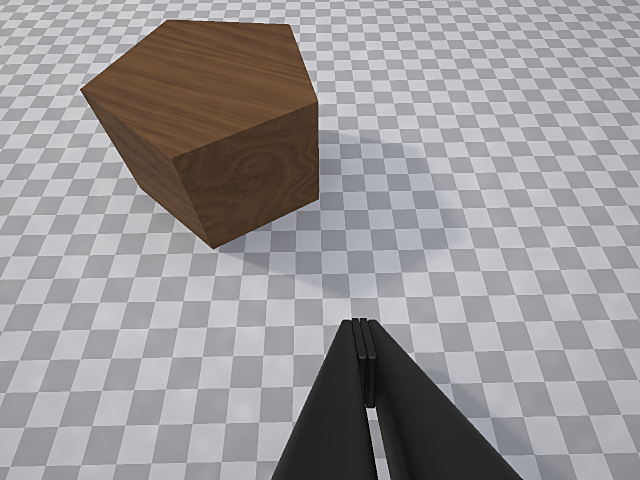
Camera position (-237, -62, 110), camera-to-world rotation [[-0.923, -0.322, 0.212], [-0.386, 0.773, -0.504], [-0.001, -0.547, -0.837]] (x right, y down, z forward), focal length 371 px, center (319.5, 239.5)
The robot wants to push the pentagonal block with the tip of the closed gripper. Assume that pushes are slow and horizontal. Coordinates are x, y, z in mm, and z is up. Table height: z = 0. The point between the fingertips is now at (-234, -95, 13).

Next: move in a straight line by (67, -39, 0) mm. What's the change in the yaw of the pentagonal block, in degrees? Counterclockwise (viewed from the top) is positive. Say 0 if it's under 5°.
-17
